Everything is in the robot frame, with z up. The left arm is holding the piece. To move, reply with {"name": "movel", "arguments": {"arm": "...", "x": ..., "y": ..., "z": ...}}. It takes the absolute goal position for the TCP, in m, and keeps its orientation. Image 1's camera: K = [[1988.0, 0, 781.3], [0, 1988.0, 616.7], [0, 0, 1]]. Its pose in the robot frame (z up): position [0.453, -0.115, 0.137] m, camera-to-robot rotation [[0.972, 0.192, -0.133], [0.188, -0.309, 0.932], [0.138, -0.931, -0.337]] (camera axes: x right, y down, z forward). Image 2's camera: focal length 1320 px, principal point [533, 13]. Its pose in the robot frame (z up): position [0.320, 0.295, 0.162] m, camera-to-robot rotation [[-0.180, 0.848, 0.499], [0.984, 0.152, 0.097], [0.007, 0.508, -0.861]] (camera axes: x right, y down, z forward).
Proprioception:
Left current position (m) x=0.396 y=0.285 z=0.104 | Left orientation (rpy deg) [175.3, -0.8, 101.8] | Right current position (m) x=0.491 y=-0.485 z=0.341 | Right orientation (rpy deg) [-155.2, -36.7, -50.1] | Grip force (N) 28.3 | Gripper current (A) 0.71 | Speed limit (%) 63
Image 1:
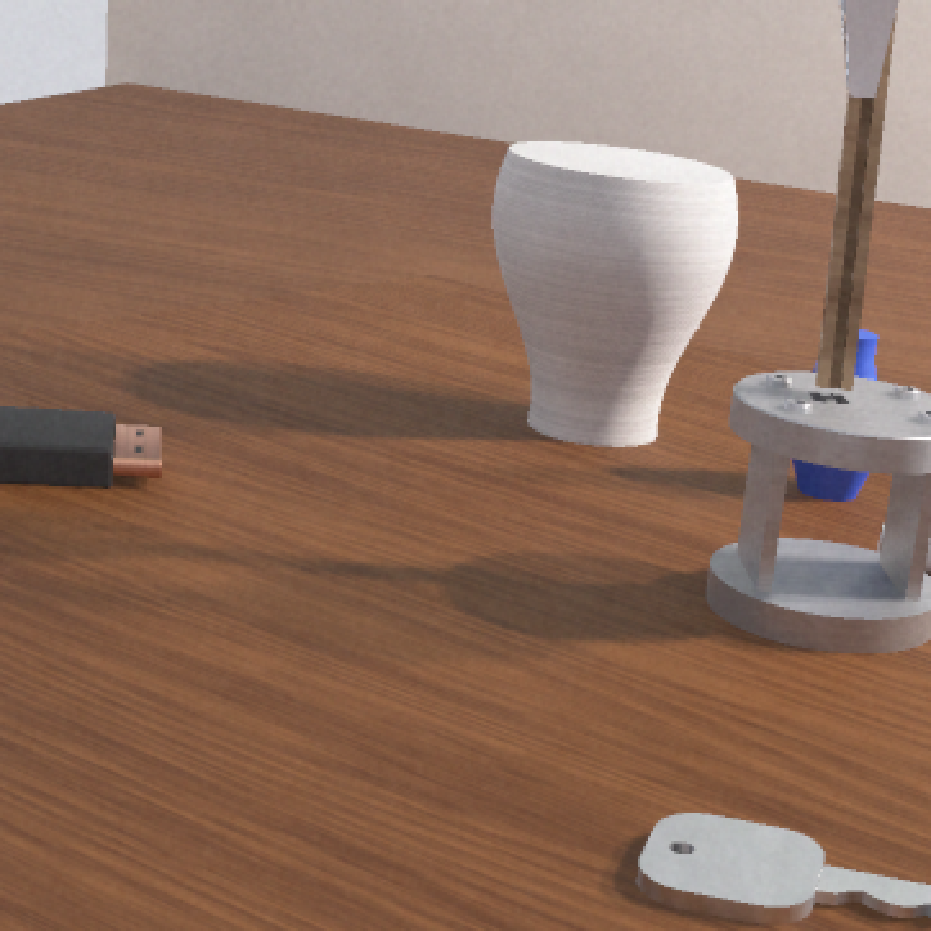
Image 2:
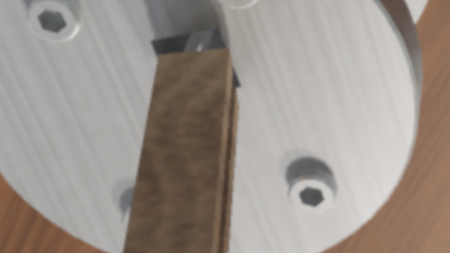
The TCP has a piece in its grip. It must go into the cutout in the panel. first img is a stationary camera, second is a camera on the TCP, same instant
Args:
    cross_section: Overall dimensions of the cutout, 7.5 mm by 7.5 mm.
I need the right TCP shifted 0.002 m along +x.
{"name": "movel", "arguments": {"arm": "right", "x": 0.493, "y": -0.485, "z": 0.341}}
